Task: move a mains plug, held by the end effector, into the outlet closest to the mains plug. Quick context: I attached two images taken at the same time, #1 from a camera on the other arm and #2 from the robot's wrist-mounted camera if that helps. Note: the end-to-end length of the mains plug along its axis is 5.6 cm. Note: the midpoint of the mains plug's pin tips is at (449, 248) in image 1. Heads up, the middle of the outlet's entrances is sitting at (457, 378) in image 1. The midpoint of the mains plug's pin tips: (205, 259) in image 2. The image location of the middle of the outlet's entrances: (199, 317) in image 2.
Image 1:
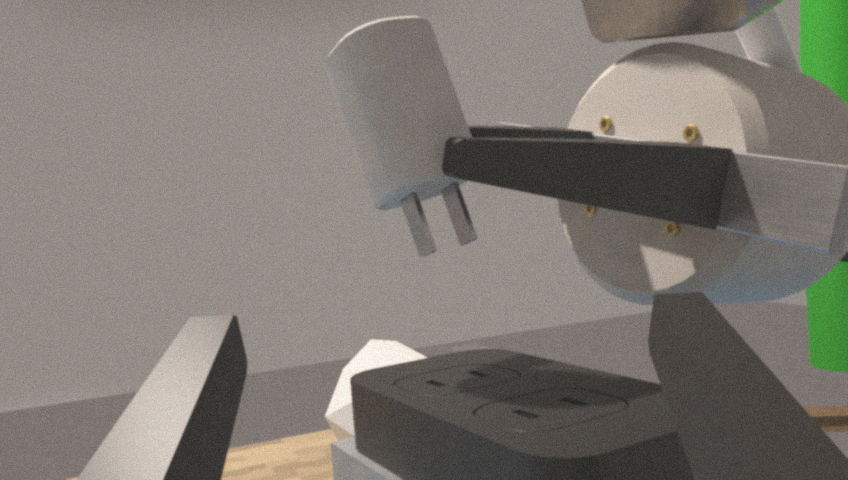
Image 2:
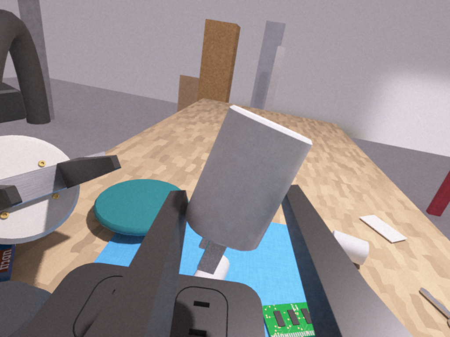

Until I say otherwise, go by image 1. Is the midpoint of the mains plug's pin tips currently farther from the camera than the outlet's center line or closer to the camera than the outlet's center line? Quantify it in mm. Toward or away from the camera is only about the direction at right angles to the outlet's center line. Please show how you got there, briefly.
Image 1: lower end at (449, 248), outlet at (457, 378)
Image 2: lower end at (205, 259), outlet at (199, 317)
Let g be the gap along the axis, d the offset away from image 1's camera, and s the offset to the right in image 1
s ≈ 0.6 mm
In image 1 it looks 31.8 mm out along the axis: 0.97 g + 0.23 d = 31.8
In image 2 it looks -1.6 mm across the axis (right is positive): 0.87 d - 0.49 s = -1.6
Solving: g = 33.1 mm, d = -1.5 mm
Answer: closer, 1.5 mm
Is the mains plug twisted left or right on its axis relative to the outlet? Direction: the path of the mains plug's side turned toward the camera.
right
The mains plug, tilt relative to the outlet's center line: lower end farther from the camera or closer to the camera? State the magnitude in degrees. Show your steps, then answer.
If it were straight, the mains plug would be seen about 86° from end-on
It's seen about 94° from end-on
Its upper end leans 94 - 86 = 8° farther from the camera, so its lower end points closer to the camera
Answer: closer, 8 degrees
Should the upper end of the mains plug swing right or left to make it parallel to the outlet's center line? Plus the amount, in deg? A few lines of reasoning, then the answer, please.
Lower end at (449, 248)
50 mm back along its center line: (384, 64)
If it were straight, that would be at (433, 46)
The difference has a component of 51.6 px left
At about 3.98 px/mm, that's 51.6 / 3.98 = 13.0 mm
Its upper end leans asin(13.0 / 50) = 15° that way, so its lower end points right
Answer: right, 15 degrees
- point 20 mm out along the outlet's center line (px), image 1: (451, 300)
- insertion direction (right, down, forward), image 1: [0.08, 1.00, 0.05]
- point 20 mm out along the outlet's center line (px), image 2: (205, 285)
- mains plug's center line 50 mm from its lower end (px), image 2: (262, 139)
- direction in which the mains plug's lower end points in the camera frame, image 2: [-0.40, 0.88, 0.25]
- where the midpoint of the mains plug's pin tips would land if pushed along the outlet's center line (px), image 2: (196, 316)
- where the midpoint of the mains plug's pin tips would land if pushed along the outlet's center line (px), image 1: (459, 379)
